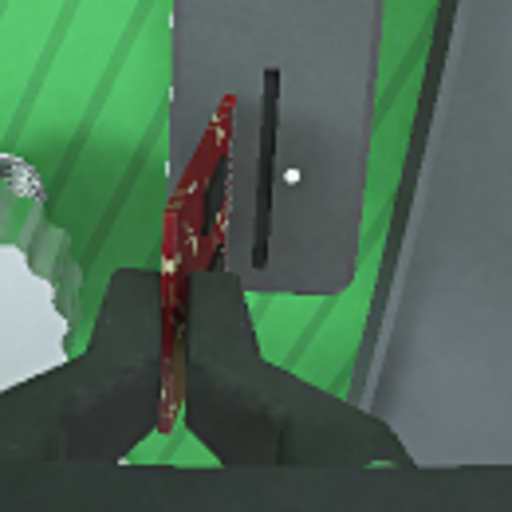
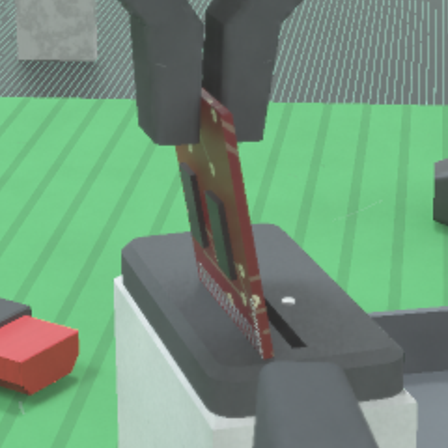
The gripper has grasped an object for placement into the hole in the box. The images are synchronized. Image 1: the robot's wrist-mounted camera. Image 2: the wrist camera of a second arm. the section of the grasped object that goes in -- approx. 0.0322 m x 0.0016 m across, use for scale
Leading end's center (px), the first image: (225, 194)
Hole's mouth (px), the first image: (265, 173)
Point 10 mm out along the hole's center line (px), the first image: (265, 205)
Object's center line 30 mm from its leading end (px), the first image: (180, 300)
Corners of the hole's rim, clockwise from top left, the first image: (264, 69), (280, 69), (266, 269), (251, 268)
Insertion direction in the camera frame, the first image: [0.06, -0.39, 0.92]
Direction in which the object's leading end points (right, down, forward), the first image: [0.21, -0.38, 0.90]
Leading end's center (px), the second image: (235, 317)
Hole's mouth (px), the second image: (263, 305)
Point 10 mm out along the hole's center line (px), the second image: (263, 244)
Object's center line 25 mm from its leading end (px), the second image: (207, 163)
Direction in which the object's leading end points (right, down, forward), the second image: [0.19, 0.94, 0.30]
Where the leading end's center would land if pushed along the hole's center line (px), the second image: (235, 319)
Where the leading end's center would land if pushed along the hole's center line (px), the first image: (225, 193)
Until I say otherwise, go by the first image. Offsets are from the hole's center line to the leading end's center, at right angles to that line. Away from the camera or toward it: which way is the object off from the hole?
away
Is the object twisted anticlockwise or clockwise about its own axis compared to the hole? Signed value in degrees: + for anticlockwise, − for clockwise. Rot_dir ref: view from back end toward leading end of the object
0
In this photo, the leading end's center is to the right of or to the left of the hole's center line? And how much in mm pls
Left, 5.9 mm
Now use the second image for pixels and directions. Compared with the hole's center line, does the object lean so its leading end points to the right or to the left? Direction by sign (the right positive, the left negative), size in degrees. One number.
9
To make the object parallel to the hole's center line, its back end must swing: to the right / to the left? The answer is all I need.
Right
